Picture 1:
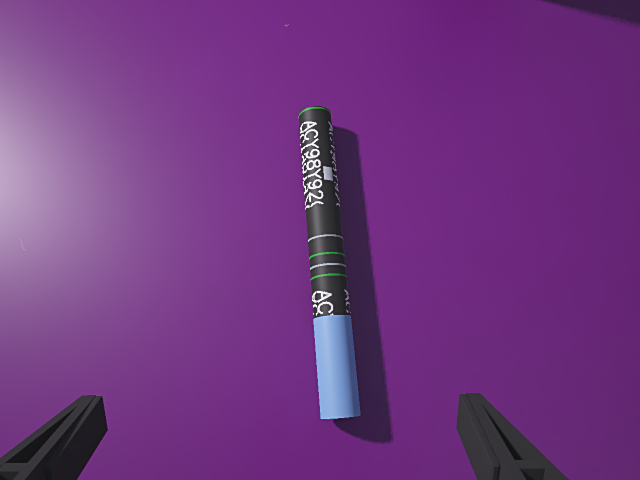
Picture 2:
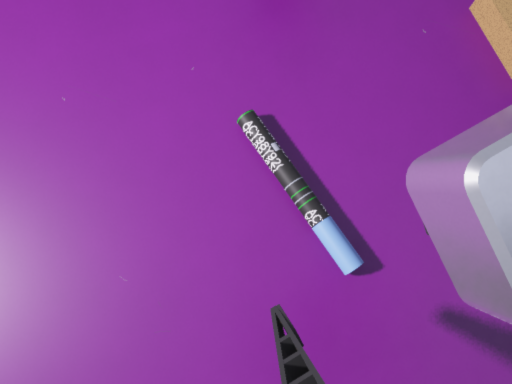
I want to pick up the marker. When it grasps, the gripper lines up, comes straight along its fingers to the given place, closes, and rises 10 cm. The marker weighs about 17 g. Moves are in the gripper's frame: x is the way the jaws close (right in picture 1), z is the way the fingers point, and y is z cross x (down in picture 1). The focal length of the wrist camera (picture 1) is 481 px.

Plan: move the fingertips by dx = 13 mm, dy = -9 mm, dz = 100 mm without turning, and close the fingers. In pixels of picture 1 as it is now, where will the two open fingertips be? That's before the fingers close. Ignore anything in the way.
[228, 250] and [426, 249]

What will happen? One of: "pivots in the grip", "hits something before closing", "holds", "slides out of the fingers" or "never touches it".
holds
